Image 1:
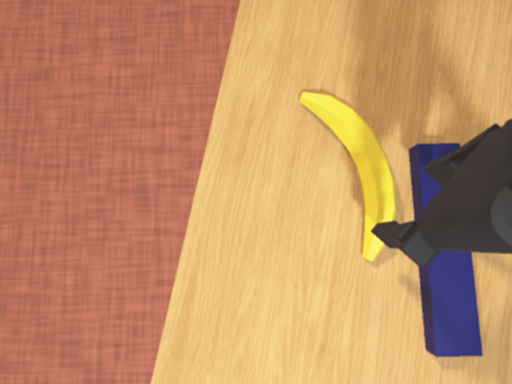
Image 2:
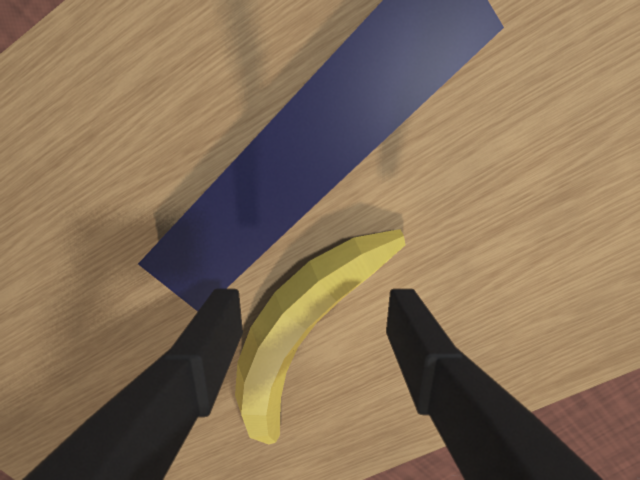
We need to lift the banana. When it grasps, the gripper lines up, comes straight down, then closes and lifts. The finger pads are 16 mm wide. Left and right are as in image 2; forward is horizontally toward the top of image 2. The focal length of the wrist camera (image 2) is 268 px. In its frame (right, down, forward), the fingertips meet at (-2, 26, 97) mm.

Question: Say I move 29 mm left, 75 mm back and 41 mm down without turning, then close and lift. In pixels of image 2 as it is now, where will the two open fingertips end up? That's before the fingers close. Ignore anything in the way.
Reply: (221, 384) and (311, 383)

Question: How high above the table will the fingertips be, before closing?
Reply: 8 mm

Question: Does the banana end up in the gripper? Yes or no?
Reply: Yes

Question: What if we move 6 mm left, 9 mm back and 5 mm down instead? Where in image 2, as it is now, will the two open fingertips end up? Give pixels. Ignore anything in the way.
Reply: (231, 324) and (367, 324)

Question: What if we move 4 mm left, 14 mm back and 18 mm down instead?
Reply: (246, 316) and (365, 316)
